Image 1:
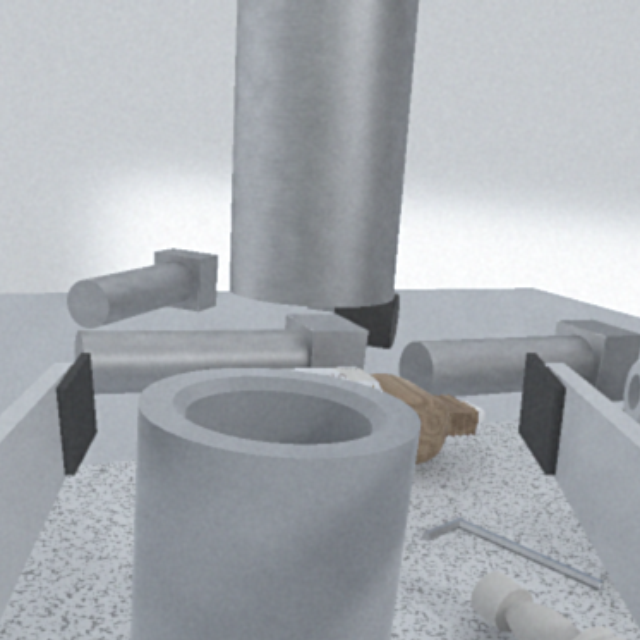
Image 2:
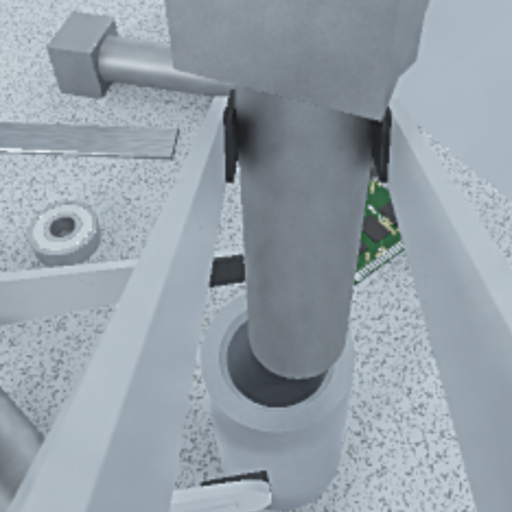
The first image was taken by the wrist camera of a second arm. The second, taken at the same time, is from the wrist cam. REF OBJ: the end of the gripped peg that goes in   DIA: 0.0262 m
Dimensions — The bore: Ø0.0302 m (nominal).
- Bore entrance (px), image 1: (280, 406)
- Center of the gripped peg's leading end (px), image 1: (311, 292)
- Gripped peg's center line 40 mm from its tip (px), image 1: (326, 17)
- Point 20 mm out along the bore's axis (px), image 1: (290, 281)
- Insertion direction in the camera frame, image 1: [-0.08, 0.95, 0.31]
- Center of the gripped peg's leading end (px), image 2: (297, 332)
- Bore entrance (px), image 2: (277, 353)
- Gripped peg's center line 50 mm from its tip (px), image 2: (302, 212)
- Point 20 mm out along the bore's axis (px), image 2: (276, 318)
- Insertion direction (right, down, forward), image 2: [0.00, 0.70, 0.72]
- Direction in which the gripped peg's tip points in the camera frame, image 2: [-0.01, 0.72, 0.69]
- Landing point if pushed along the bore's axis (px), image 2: (297, 362)
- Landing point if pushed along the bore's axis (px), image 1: (301, 398)
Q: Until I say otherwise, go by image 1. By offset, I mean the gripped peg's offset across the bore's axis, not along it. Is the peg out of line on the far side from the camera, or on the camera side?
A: On the far side from the camera, 5.2 mm.
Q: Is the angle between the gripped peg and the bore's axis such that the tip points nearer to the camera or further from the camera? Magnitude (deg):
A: Nearer, 1.0 deg
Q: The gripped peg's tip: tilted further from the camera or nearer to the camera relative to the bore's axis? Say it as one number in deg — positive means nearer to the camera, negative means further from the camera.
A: 1.0
